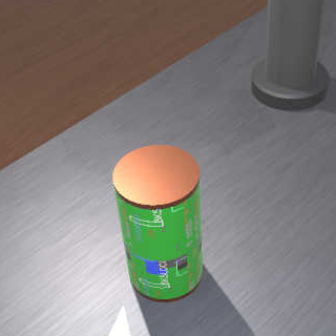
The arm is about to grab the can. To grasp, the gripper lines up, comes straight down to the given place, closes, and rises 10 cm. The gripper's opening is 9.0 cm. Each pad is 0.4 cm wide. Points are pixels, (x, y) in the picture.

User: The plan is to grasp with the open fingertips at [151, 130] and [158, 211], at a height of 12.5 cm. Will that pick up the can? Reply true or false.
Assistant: false
